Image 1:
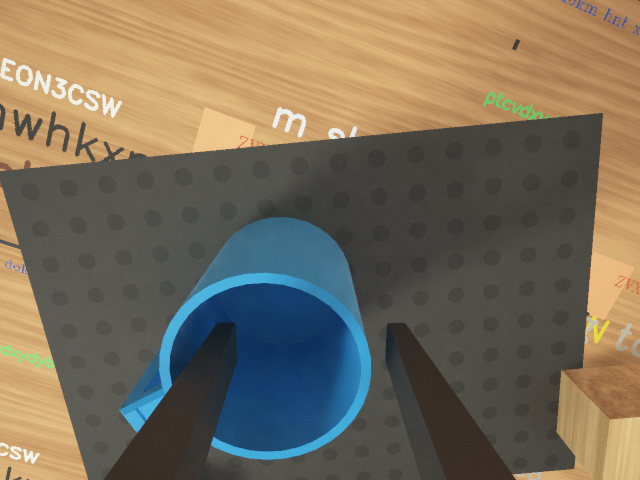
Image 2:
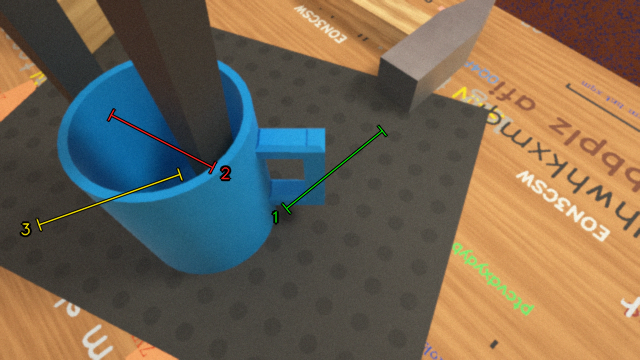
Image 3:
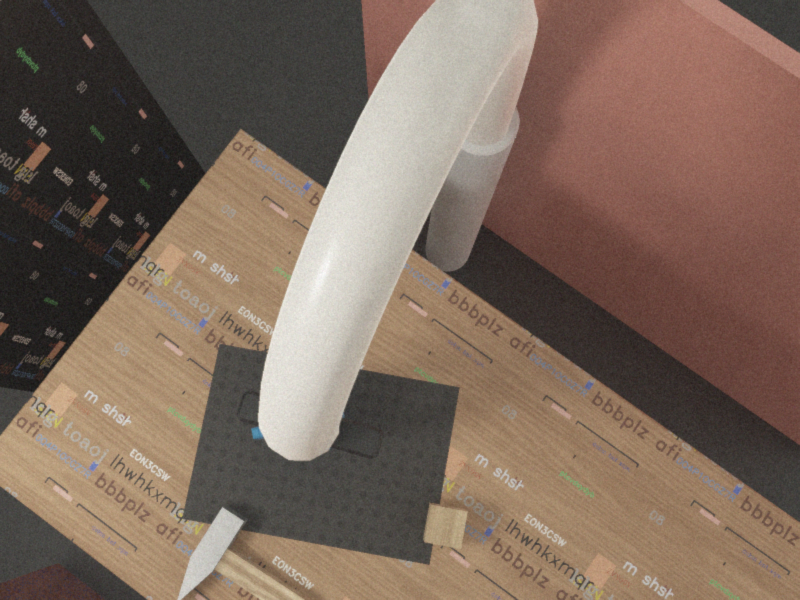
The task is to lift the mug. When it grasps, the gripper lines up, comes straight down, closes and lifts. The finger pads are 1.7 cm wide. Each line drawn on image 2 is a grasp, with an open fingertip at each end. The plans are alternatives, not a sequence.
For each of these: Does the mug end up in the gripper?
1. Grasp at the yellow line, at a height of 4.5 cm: Yes.
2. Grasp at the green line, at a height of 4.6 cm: No.
